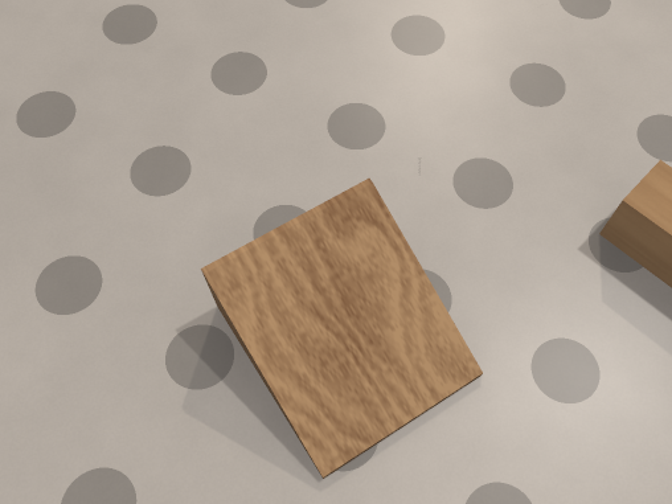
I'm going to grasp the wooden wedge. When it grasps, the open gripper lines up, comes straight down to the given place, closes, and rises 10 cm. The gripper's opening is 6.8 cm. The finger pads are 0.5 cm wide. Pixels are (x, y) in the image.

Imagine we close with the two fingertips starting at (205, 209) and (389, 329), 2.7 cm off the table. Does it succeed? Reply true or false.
false
